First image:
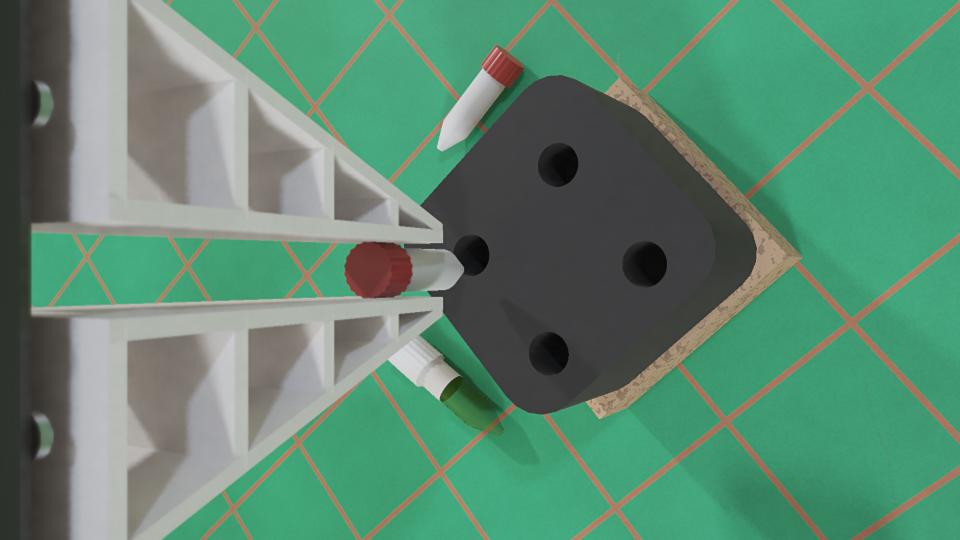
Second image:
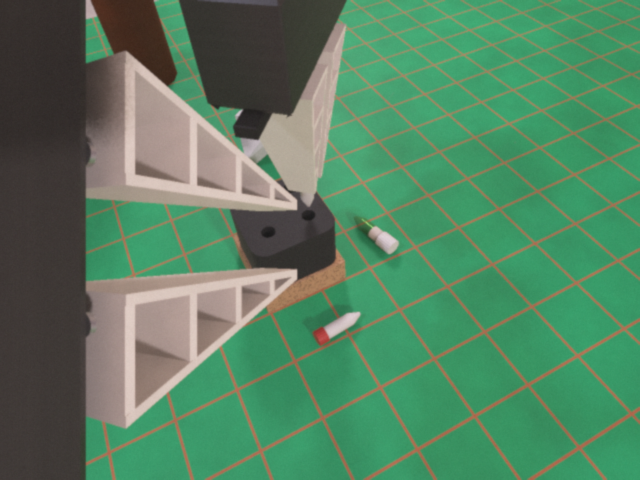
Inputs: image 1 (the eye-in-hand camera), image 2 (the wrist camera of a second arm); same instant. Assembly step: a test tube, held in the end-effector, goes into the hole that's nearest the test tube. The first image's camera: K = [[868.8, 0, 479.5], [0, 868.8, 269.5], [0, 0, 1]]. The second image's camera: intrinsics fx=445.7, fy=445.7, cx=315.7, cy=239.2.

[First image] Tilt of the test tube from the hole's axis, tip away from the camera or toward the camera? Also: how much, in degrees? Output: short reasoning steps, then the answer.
Tip at [459, 269]
30 mm back along its center line: [382, 270]
If it were straight, that would be at [379, 269]
The difference has a component of 2.7 px toward the camera
At about 4.34 px/mm, that's 2.7 / 4.34 = 0.6 mm
Its rear end leans asin(0.6 / 30) = 1° that way, so its tip points away from the camera
Answer: away, 1°
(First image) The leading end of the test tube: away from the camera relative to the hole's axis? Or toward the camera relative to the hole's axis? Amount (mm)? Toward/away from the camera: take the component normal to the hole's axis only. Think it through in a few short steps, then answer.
The first image: tip at [459, 269], hole at [471, 255]
The second image: tip at [308, 205], hole at [308, 215]
Let g be the gap along the axis, d the offset away from the first image's camera, and s the offset downward in the first image
s ≈ 3.2 mm
In the first image it looks 2.4 mm out along the axis: 0.49 g + 0.87 d - 0.01 s = 2.4
In the second image it looks 6.2 mm out along the axis: 0.66 g - 0.27 d + 0.7 s = 6.2
Solving: g = 5.8 mm, d = -0.5 mm
Answer: toward, 0.5 mm
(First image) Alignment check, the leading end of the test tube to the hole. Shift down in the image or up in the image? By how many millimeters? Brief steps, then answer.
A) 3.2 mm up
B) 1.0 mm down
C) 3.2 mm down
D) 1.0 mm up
Tip at [459, 269], hole at [471, 255]
Gap along the axis ≈ 5.8 mm
Pushed straight in, it lands at [472, 269]
Its miss has a component of 14.4 px down in the image
Scale that way ≈ 4.44 px/mm
Offset = 14.4 / 4.44 = 3.2 mm
Answer: A
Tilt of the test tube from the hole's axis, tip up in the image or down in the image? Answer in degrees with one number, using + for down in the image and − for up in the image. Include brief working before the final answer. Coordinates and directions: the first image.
Tip at [459, 269]
30 mm back along its center line: [382, 270]
If it were straight, that would be at [379, 269]
The difference has a component of 0.3 px down in the image
At about 5.3 px/mm, that's 0.3 / 5.3 = 0.1 mm
Its rear end leans asin(0.1 / 30) = 0° that way
Answer: 0
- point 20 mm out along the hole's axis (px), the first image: [422, 253]
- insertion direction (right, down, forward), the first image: [0.48, 0.00, 0.87]
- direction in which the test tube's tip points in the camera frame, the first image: [0.47, 0.00, 0.88]
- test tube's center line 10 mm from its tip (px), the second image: [307, 194]
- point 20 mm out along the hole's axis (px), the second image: [306, 193]
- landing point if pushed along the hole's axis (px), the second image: [309, 211]
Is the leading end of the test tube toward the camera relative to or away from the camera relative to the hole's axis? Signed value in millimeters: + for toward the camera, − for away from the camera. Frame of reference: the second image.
-3.2
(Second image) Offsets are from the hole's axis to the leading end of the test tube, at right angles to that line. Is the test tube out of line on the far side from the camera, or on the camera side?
On the far side from the camera, 3.2 mm.
